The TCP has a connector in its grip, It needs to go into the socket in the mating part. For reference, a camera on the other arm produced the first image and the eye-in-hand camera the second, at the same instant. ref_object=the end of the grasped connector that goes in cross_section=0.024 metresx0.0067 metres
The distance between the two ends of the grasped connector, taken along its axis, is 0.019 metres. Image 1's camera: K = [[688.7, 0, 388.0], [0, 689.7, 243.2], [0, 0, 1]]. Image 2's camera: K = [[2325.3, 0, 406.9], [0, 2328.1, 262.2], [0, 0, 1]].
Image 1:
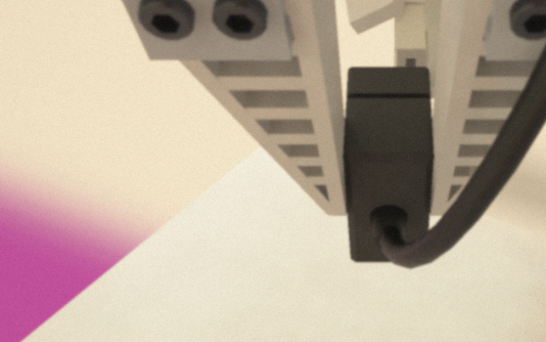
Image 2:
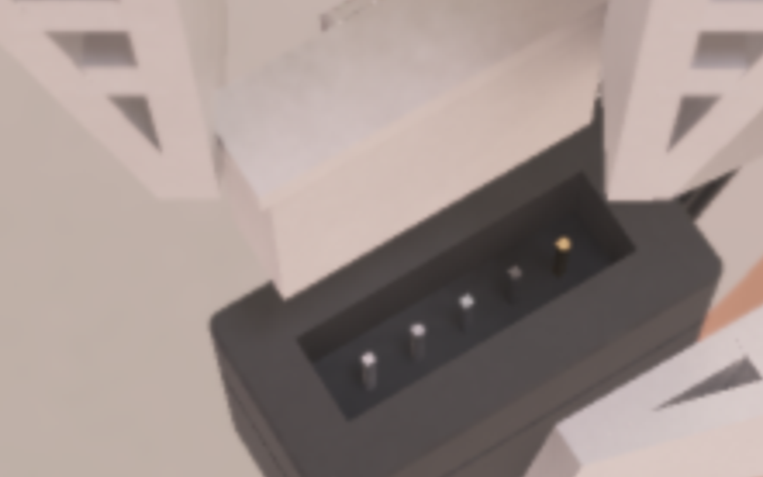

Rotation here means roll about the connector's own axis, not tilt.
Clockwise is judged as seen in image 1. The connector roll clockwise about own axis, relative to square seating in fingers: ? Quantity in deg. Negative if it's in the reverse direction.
32
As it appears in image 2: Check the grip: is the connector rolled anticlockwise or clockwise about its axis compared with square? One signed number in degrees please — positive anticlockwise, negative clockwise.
32
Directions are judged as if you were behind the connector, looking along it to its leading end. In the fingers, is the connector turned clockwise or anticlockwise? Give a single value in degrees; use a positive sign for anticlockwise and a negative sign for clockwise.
32
